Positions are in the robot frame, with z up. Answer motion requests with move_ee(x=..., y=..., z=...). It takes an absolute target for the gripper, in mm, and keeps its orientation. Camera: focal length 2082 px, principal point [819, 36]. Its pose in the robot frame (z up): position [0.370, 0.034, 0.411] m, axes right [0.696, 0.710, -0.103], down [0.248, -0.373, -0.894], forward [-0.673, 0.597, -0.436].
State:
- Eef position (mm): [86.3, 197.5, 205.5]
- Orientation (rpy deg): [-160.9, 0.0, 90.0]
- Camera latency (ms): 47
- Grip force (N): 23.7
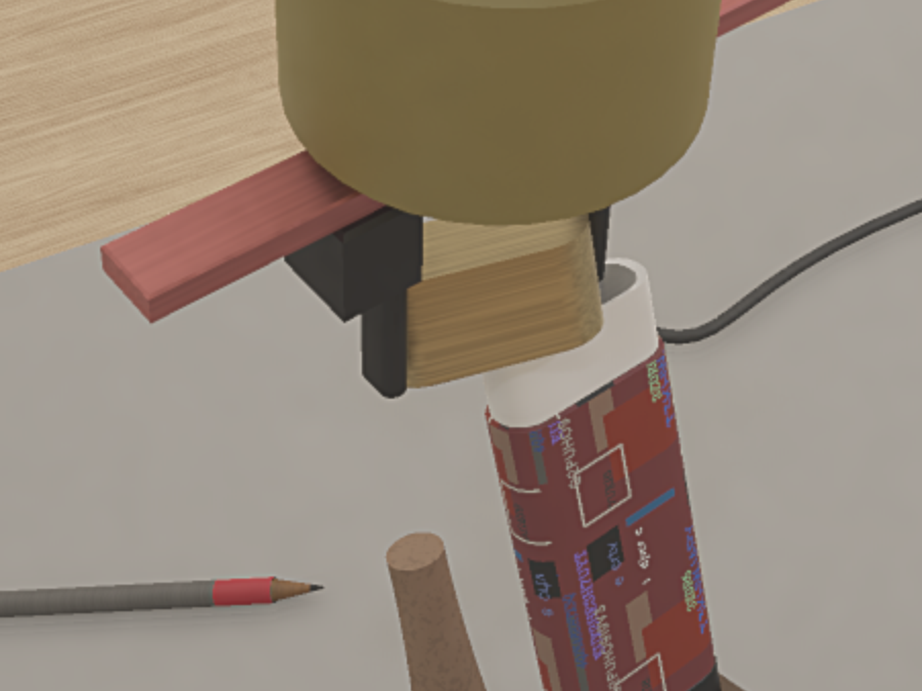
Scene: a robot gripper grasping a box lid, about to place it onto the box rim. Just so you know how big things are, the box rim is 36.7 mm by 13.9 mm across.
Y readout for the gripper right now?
197.5
